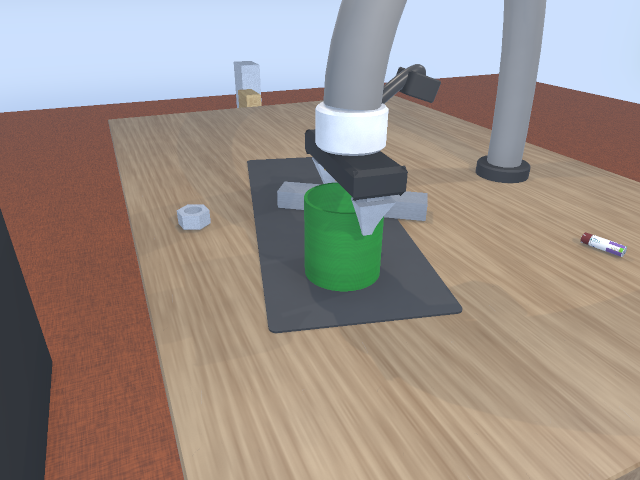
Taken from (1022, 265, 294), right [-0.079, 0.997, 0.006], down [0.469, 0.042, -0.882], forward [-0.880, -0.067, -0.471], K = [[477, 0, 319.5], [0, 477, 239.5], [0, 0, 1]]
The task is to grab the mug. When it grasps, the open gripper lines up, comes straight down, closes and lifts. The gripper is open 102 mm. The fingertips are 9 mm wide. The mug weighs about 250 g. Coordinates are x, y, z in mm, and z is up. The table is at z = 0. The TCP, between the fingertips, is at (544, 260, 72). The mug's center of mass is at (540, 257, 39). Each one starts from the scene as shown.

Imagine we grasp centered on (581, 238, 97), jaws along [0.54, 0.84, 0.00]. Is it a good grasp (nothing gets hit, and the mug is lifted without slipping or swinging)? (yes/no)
no

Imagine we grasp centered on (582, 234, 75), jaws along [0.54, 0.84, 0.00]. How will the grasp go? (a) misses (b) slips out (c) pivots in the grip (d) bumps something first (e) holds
b

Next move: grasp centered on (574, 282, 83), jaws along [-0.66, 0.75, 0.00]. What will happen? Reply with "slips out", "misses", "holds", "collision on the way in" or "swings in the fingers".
slips out

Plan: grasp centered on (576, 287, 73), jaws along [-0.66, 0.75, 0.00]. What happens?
It slips out as the fingers close.

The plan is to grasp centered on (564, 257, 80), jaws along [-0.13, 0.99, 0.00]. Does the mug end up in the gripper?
Yes.

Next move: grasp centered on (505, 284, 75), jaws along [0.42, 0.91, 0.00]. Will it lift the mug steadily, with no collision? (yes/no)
yes

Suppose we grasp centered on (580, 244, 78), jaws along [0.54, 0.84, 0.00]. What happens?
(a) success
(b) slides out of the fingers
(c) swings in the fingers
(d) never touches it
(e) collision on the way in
b
